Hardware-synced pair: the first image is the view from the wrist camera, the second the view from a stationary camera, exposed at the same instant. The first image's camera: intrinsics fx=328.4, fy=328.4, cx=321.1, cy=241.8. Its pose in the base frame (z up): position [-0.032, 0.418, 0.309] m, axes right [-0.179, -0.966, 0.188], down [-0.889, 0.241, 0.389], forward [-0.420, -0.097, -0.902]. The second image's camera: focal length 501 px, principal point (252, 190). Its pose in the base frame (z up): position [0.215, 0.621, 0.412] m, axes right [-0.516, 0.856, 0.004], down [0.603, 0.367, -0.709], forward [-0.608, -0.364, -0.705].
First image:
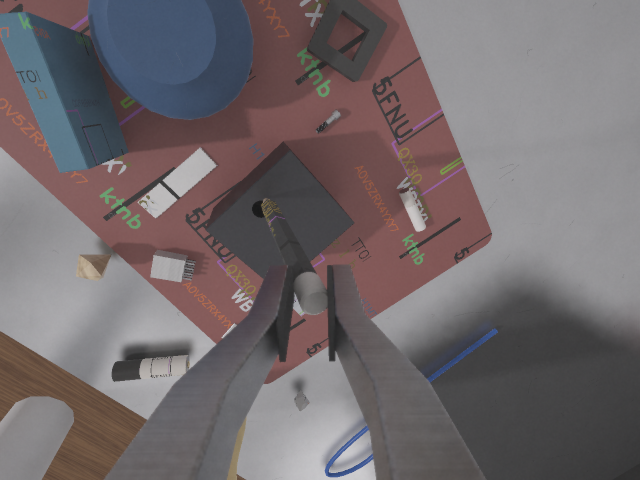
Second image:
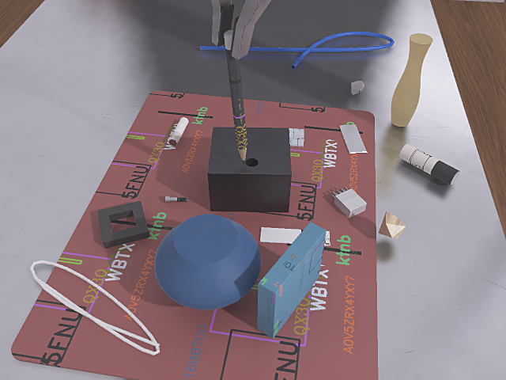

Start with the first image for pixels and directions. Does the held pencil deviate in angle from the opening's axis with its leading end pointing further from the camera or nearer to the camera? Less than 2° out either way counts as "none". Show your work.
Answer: If it were straight, the held pencil would be seen about 16° from end-on
It's seen about 16° from end-on
Its tail end leans 16 - 16 = 0°
=> none

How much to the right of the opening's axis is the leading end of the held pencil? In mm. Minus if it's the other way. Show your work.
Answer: Leading end at (264, 198), opening at (261, 209)
Gap along the axis ≈ 2.1 mm
Pushed straight in, it lands at (264, 197)
Its miss has a component of 4.8 px to the right
Scale that way ≈ 1.45 px/mm
Offset = 4.8 / 1.45 = 3.3 mm
=> 3.3

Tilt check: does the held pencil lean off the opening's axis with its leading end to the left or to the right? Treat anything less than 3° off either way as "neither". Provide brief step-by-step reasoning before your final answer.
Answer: Leading end at (264, 198)
50 mm back along its center line: (276, 221)
If it were straight, that would be at (267, 222)
The difference has a component of 8.6 px to the right
At about 1.82 px/mm, that's 8.6 / 1.82 = 4.7 mm
Its tail end leans asin(4.7 / 50) = 5° that way, so its leading end points to the left
=> left

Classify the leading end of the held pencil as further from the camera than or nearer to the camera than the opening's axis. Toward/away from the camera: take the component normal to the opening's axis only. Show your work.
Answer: The first image: leading end at (264, 198), opening at (261, 209)
The second image: leading end at (243, 163), opening at (251, 162)
Let g be the gap along the axis, d the offset away from the first image's camera, and s the offset to the right in the first image
s ≈ 3.3 mm
In the first image it looks -7.2 mm out along the axis: 0.3 g + 0.95 d - 0.02 s = -7.2
In the second image it looks -1.1 mm out along the axis: 0.75 g + 0.51 d + 0.43 s = -1.1
Solving: g = 2.2 mm, d = -8.2 mm
=> nearer

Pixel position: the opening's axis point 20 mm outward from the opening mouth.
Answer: (261, 218)

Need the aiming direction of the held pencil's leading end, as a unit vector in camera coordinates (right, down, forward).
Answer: [-0.28, -0.38, 0.88]

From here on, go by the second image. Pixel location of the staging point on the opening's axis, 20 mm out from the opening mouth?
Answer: (251, 146)

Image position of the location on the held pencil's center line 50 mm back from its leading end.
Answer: (239, 120)

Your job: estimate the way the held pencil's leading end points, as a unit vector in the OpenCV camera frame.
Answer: [0.07, 0.75, 0.66]

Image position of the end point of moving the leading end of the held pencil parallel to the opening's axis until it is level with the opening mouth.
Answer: (243, 165)

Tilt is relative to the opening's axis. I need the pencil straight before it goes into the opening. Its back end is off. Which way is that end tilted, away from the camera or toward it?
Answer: Away from the camera.

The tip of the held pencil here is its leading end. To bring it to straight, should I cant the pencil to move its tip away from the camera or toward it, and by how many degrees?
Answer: Tip away from the camera, 3°
